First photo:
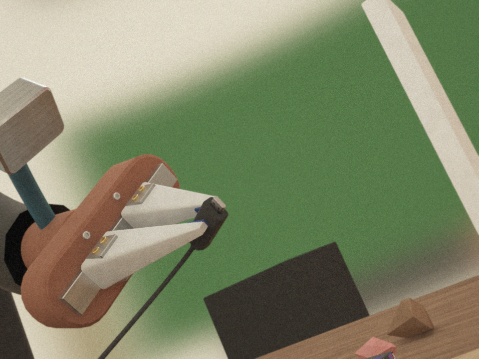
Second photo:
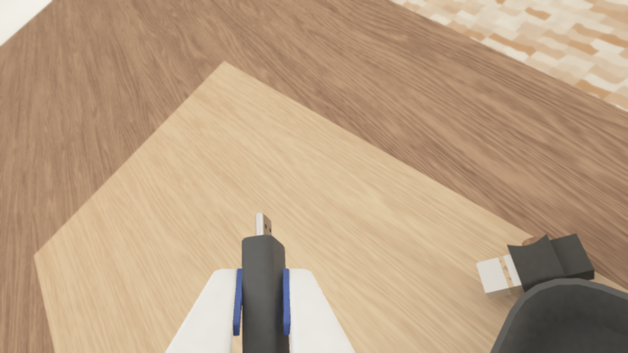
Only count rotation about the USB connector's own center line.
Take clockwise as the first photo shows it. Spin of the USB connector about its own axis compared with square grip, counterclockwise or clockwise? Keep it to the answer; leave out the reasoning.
Clockwise
